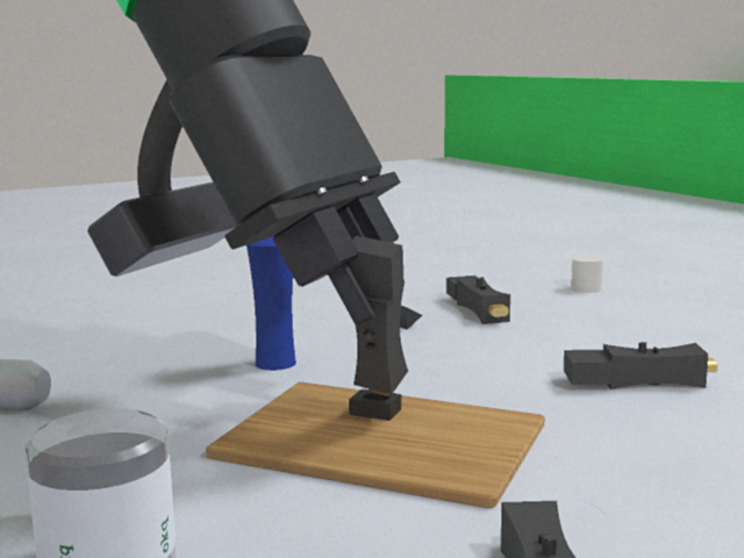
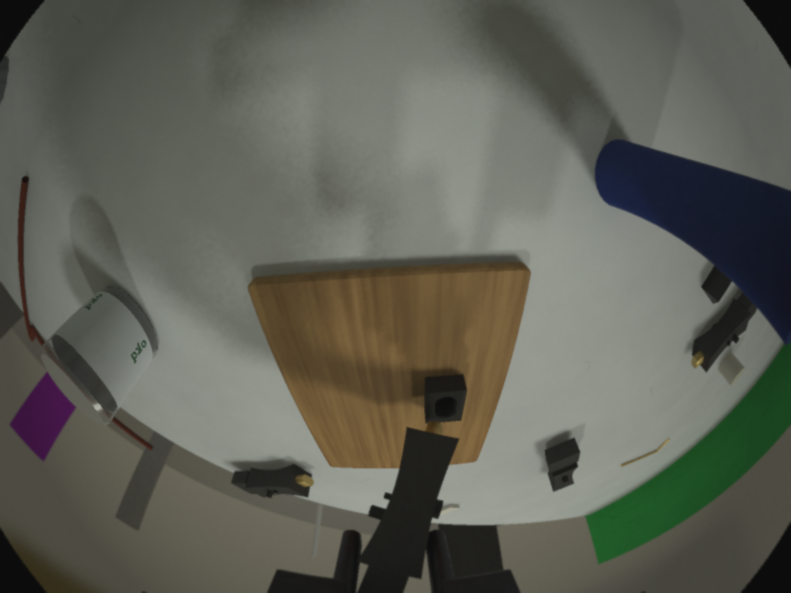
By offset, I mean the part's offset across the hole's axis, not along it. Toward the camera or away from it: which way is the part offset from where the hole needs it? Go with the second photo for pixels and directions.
Away
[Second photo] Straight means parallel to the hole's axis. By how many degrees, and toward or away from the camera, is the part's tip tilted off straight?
3 degrees, toward the camera.
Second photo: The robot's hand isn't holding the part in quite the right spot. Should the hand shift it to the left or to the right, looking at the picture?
It should shift it to the right.
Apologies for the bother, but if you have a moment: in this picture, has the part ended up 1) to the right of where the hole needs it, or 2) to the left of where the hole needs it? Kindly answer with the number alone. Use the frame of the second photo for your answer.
2
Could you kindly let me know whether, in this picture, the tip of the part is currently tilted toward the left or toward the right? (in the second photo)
The tip is tilted toward the right.
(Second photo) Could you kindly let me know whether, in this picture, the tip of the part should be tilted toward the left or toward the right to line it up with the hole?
The tip should be tilted toward the left.
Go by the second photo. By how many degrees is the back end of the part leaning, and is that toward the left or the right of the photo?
18°, toward the left.
